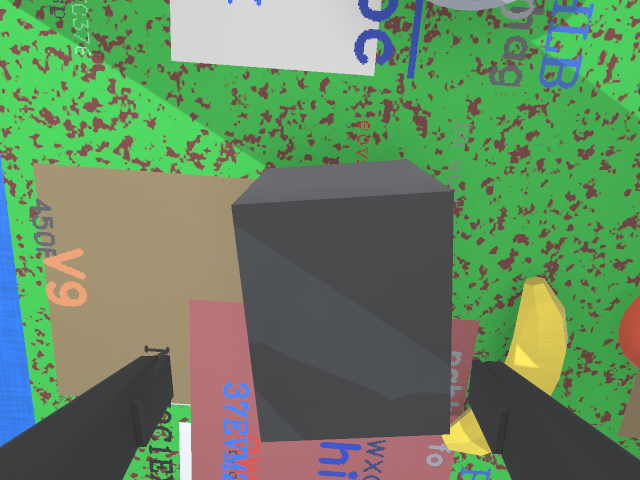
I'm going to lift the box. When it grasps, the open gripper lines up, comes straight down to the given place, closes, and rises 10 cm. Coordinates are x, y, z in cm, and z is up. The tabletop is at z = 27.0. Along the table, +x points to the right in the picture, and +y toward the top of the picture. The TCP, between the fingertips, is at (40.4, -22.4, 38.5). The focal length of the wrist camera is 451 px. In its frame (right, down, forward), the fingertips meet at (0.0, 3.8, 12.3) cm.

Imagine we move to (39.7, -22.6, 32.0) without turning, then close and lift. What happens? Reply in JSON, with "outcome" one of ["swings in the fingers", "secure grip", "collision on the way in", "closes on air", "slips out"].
{"outcome": "collision on the way in"}

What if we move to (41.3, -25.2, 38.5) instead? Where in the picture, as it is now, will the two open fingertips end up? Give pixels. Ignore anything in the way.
(213, 459) and (492, 465)

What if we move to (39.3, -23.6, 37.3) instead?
(154, 387) and (419, 391)

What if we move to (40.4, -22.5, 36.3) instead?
(195, 337) and (448, 341)

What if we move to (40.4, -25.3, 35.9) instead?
(205, 406) and (439, 410)
